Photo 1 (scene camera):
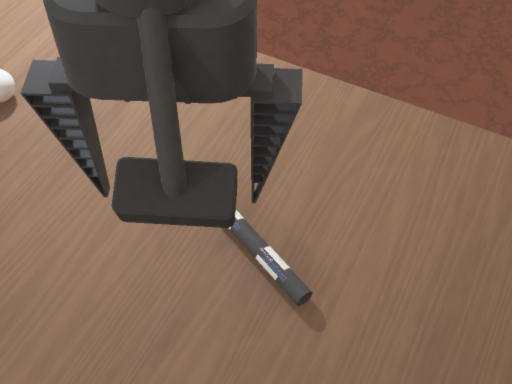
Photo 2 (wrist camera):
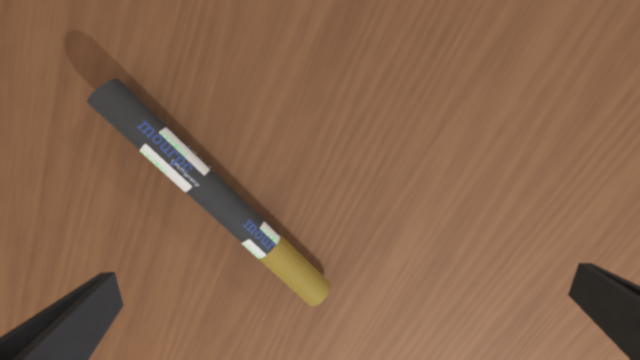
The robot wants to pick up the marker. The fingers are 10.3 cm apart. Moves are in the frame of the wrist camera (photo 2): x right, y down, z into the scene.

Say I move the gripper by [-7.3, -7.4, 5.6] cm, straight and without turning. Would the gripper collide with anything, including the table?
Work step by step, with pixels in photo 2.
Path of the gripper's tip: [352, 284] to [156, 52]
Height above the table: 9.2 cm to 1.0 cm
Nothing is in the way.
Answer: No.

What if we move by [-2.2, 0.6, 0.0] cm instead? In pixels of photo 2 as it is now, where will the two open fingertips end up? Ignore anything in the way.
[19, 316] and [479, 305]

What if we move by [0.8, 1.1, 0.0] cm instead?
[153, 339] and [605, 327]

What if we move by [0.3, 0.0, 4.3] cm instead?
[203, 248] and [489, 243]
